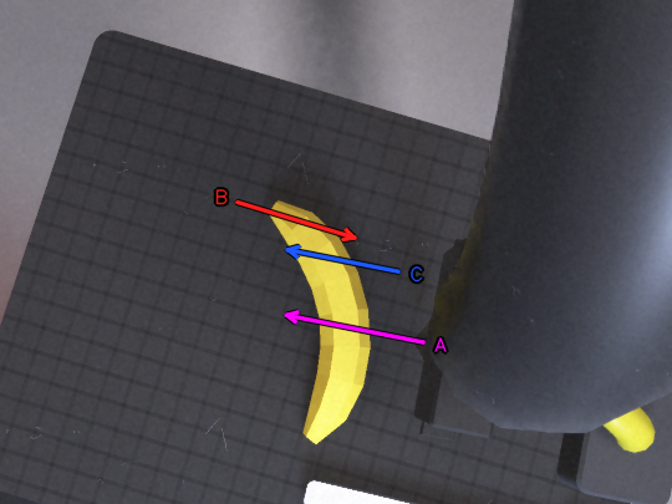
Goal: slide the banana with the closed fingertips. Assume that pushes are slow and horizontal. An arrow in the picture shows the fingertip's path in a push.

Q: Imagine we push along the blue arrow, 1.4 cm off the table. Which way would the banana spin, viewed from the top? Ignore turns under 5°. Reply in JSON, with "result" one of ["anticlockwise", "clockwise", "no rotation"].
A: {"result": "anticlockwise"}
